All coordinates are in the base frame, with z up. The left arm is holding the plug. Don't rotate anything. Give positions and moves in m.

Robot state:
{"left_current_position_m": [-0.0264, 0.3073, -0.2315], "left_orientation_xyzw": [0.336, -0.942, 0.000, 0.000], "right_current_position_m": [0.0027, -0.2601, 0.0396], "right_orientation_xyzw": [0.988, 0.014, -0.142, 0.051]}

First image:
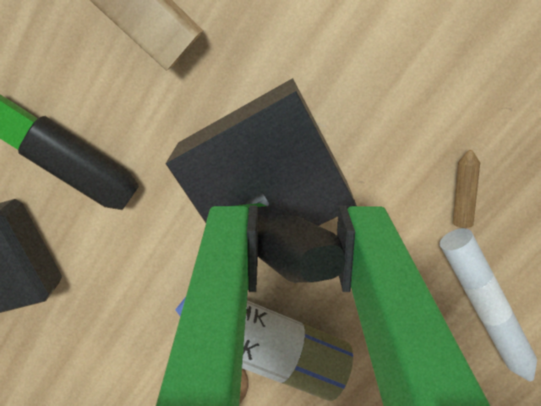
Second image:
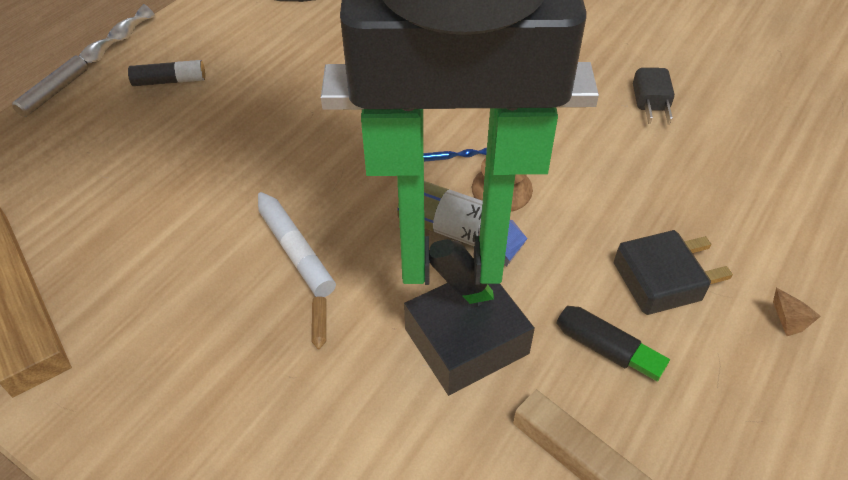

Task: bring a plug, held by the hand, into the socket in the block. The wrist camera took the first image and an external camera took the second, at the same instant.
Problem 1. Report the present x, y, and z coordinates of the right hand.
[0.0027, -0.2601, 0.0396]
